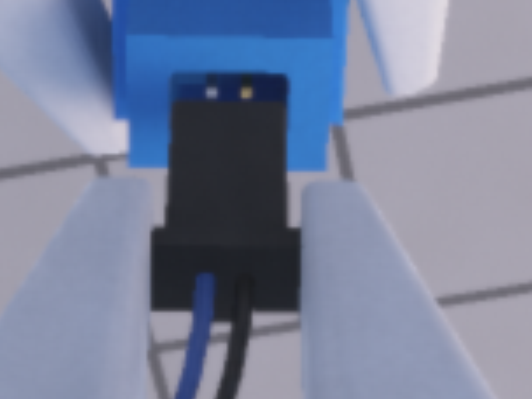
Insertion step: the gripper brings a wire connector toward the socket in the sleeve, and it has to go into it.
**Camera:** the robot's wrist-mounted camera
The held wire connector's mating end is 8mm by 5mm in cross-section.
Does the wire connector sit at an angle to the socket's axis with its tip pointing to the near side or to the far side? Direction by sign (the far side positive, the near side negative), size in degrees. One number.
0

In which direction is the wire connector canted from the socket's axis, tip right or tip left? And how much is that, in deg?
0 degrees

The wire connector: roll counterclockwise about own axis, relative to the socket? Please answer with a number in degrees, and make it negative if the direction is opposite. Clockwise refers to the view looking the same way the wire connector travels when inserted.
0

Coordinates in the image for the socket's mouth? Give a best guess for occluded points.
(228, 104)

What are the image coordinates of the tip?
(228, 127)

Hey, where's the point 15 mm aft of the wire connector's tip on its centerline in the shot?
(225, 262)

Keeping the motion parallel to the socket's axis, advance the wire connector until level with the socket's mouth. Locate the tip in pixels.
(228, 101)

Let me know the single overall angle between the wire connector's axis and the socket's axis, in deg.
0 degrees
